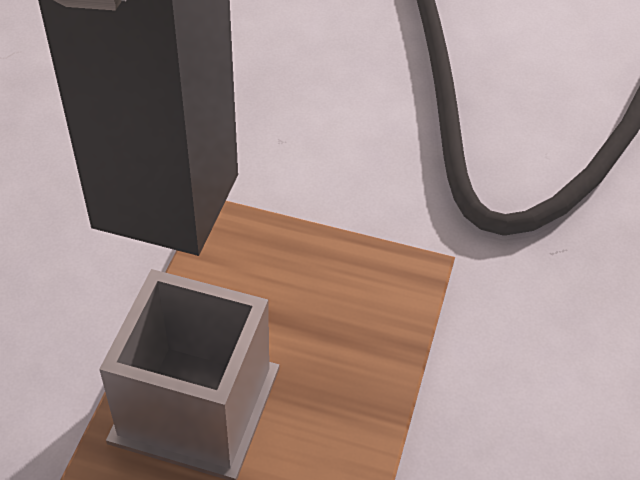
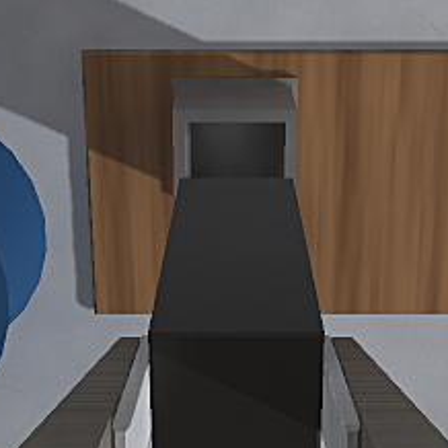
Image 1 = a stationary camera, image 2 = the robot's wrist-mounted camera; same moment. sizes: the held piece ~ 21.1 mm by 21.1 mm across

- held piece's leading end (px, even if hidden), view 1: [166, 202]
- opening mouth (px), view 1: [186, 333]
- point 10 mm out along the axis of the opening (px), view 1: [182, 307]
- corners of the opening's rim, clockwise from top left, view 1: [157, 280], [252, 305], [217, 390], [116, 362]
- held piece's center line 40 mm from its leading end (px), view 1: [143, 33]
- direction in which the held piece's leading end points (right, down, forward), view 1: [-0.02, 0.63, 0.78]
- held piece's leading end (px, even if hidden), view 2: [236, 230]
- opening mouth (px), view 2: [235, 170]
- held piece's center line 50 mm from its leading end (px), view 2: [236, 349]
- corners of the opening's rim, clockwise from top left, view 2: [184, 122], [285, 122], [283, 217], [186, 217]
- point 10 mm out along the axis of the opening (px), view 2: [235, 182]
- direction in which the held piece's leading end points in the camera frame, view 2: [0.00, -0.31, 0.95]
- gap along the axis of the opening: 43 mm
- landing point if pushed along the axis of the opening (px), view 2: [236, 168]
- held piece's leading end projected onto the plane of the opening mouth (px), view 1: [184, 331]
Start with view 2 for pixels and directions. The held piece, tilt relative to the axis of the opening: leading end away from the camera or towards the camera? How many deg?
0.0°
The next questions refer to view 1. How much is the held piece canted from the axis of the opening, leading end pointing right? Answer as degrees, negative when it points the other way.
0.0
